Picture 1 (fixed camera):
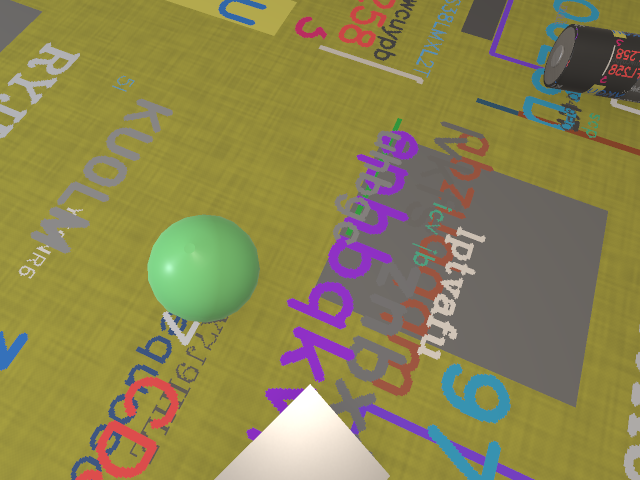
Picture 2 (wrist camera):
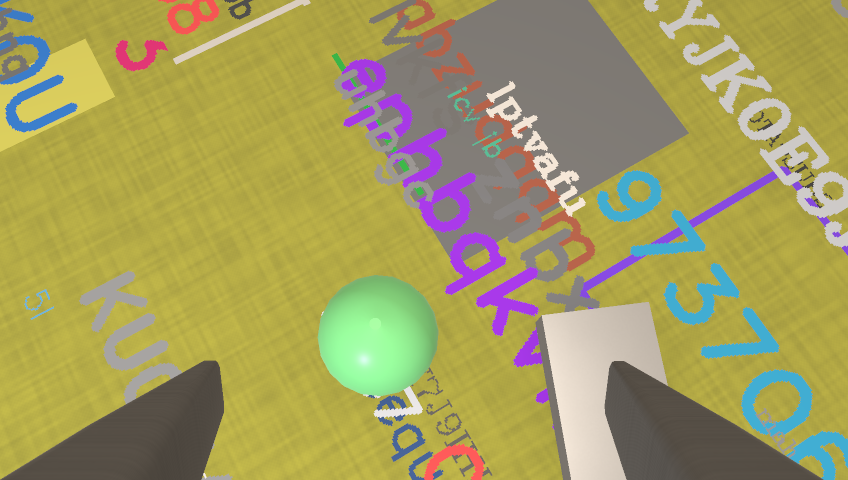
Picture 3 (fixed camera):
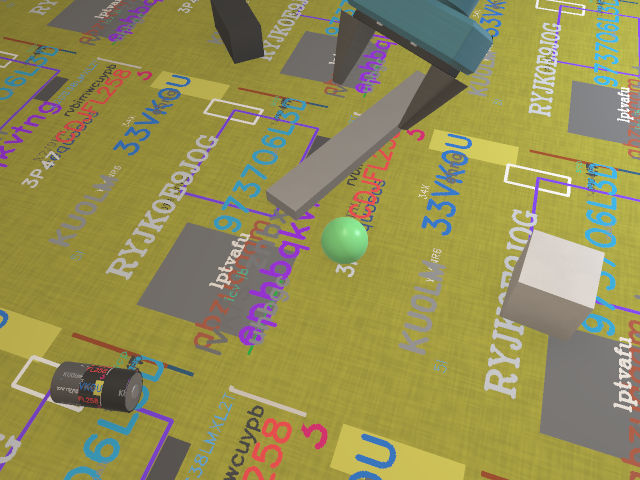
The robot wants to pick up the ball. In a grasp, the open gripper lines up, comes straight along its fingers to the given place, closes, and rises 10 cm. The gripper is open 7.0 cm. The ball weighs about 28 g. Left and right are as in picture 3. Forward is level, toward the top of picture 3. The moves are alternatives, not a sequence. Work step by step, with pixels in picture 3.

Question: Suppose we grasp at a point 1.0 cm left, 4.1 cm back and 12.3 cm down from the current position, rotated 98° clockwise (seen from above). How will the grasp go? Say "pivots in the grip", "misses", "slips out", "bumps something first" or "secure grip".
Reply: Open fingertips: [319, 257] and [381, 224]
Their height above the table: 3.4 cm
Way in: clear.
The fingers overlap it by 0.7 cm from their tips.
They meet a corner or a slope.
That's too steep for friction to hold.
Answer: slips out

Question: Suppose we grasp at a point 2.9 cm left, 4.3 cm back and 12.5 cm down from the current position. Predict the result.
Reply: Open fingertips: [306, 221] and [356, 267]
Their height above the table: 3.2 cm
Way in: clear.
The fingers overlap it by 2.1 cm from their tips.
They meet a corner or a slope.
That's too steep for friction to hold.
Answer: It slips out of the fingers as they lift.

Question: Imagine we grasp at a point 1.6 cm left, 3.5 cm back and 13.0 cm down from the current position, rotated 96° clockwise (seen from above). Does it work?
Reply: Open fingertips: [314, 258] and [373, 223]
Their height above the table: 2.7 cm
Way in: clear.
The fingers overlap it by 1.7 cm from their tips.
Width at the pads: 4.2 cm
Once gripped, the pads press on it about 15° from head-on.
Weight: about 28 g
Center of mass: [344, 240]
The pads can hold that.
Answer: Yes

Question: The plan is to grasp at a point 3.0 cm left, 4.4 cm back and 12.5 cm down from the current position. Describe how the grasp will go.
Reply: Open fingertips: [305, 222] and [355, 269]
Their height above the table: 3.2 cm
Way in: clear.
The fingers overlap it by 2.0 cm from their tips.
They meet a corner or a slope.
That's too steep for friction to hold.
Answer: It slips out of the fingers as they lift.

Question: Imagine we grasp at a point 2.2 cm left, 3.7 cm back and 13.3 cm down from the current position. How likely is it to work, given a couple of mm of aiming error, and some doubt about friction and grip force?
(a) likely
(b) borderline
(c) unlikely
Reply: Open fingertips: [314, 221] and [364, 266]
Their height above the table: 2.4 cm
Way in: clear.
The fingers overlap it by 2.6 cm from their tips.
Width at the pads: 4.4 cm
Once gripped, the pads press on it about 5° from head-on.
Weight: about 28 g
Center of mass: [344, 240]
The pads can hold that.
Answer: a
